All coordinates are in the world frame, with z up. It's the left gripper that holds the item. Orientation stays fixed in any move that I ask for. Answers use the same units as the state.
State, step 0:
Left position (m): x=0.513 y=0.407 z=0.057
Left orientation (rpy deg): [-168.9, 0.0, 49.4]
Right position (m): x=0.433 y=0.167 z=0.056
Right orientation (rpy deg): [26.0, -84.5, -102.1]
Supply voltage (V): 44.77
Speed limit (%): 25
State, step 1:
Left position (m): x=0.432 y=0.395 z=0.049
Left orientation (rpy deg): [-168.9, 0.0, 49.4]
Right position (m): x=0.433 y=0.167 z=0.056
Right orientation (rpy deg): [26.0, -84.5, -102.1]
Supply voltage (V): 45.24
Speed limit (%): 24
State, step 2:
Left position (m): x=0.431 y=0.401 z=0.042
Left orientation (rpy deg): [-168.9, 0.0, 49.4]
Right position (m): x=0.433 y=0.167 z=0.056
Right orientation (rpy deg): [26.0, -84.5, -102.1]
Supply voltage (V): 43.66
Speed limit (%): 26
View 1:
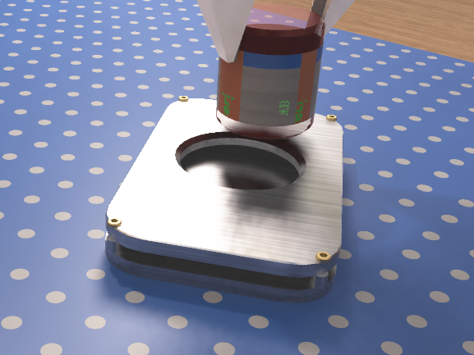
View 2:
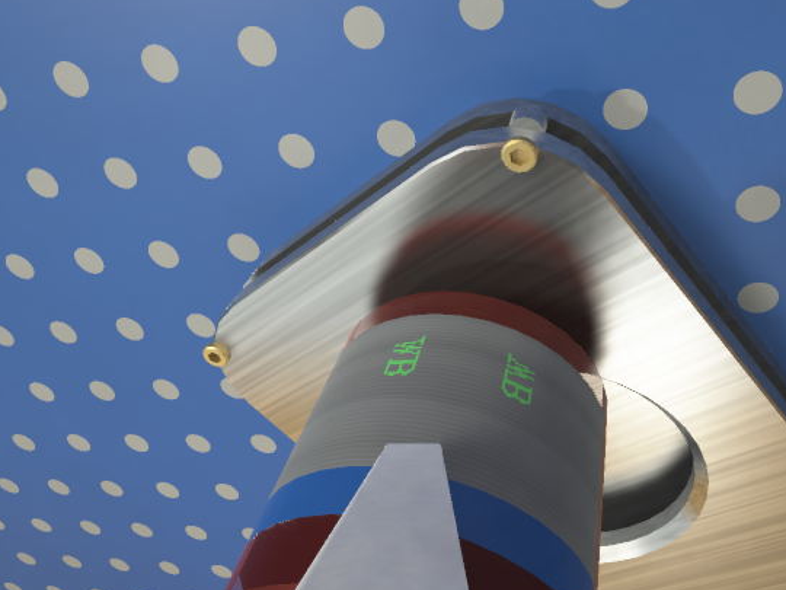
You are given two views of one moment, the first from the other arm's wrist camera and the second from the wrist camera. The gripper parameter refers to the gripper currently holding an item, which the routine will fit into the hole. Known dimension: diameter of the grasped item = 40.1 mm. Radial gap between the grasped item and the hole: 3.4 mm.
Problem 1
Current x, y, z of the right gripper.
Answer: x=0.433 y=0.167 z=0.056

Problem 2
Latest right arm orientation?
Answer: [26.0, -84.5, -102.1]

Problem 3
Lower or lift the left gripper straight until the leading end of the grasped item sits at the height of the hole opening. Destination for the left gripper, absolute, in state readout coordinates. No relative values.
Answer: x=0.431 y=0.401 z=0.037
